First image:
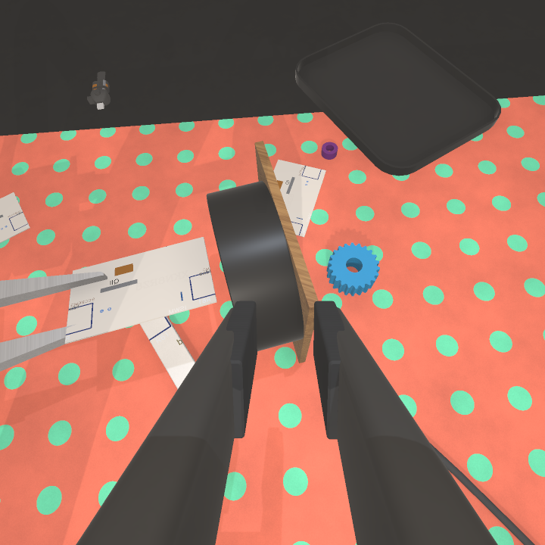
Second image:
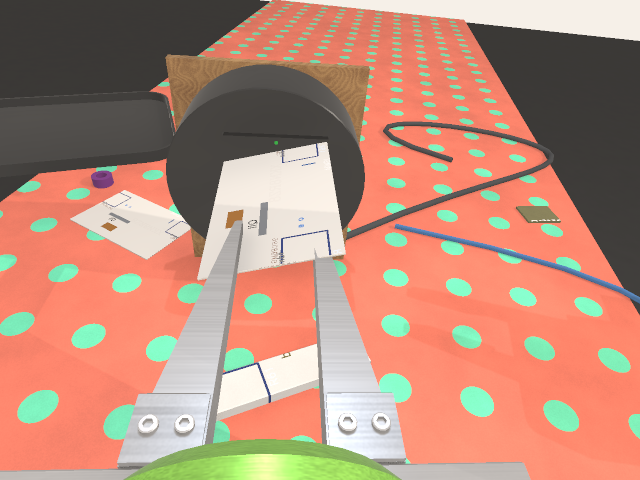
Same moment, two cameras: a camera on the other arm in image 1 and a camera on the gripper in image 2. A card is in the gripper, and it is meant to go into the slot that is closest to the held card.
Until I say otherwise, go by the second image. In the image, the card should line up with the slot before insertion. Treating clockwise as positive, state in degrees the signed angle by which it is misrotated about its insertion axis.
-14°
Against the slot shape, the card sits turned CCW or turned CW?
CCW
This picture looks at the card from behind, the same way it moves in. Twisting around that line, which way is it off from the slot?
Counterclockwise.
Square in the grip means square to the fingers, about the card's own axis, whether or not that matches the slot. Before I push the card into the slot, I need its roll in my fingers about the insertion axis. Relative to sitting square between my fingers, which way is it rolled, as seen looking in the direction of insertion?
Counterclockwise
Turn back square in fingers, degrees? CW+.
+14°
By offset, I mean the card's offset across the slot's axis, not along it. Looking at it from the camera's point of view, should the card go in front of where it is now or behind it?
front
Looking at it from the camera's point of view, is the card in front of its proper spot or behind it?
behind
